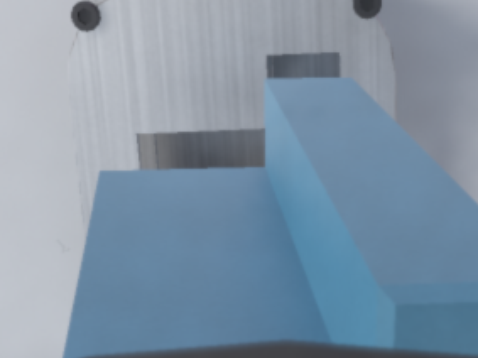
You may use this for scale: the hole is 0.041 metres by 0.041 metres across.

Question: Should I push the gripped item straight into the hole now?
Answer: No. Tilt the gripped item's back end 8° left, pivoting on its tip. Turn it 3° counterclockwise, as seen from its back end. Shift the gripped item 1 mm left and 1 mm down in the image. Then guide it straight in.
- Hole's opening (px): (240, 163)
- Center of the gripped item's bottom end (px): (226, 205)
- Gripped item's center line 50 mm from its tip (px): (247, 304)
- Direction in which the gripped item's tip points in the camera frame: [-0.10, -0.44, 0.89]

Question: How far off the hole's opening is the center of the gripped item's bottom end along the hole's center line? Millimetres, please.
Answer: Hard to tell from nearly end-on: roughly 26 to 51 mm. A side view would settle it.
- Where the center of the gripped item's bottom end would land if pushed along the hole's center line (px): (245, 156)
